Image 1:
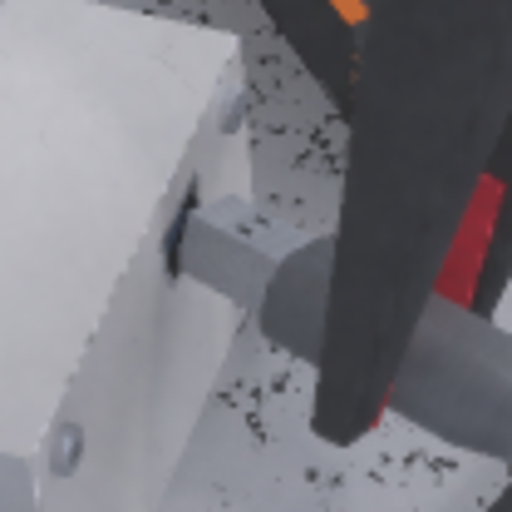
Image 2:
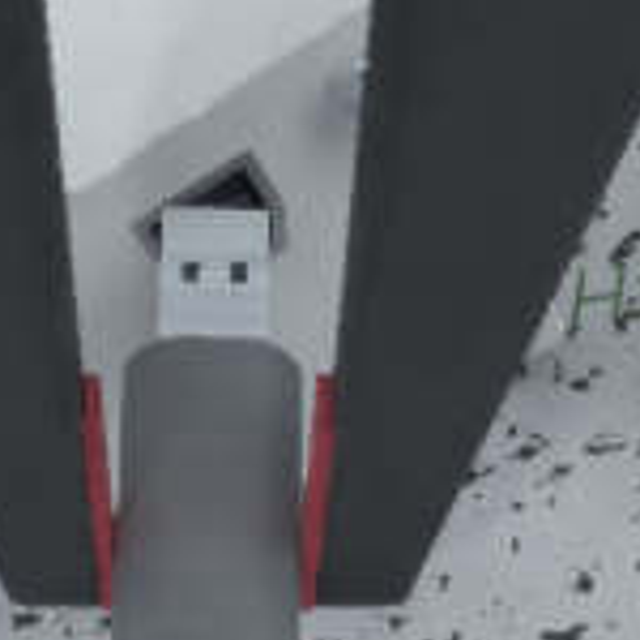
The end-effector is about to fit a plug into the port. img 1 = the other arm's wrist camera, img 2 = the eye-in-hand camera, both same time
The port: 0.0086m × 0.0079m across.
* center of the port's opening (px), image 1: (182, 234)
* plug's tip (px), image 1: (200, 232)
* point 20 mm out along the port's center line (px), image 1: (362, 279)
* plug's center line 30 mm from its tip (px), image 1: (440, 366)
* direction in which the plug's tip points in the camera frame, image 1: [-0.82, -0.45, 0.36]
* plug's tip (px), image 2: (216, 240)
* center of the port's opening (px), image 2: (218, 231)
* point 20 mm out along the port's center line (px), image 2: (276, 425)
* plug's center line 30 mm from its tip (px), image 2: (207, 596)
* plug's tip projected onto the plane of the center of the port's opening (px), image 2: (210, 220)
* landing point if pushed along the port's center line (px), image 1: (180, 227)

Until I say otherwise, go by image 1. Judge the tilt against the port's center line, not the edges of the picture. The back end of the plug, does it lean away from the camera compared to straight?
No

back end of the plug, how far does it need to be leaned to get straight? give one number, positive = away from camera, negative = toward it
+9°

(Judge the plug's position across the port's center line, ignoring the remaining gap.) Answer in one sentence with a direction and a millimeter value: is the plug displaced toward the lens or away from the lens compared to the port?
It is displaced 1.1 mm toward the lens.

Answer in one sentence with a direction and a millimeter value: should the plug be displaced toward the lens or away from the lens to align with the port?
It should be displaced 1.1 mm away from the lens.

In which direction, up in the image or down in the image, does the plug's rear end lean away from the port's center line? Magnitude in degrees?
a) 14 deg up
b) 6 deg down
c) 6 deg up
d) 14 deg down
d

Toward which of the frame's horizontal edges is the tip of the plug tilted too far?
Toward the top edge

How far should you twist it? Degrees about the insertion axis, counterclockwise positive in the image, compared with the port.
+28

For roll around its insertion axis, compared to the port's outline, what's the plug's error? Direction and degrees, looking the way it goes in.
Clockwise 28°

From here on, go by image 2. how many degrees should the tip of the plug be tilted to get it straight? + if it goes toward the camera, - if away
-6°
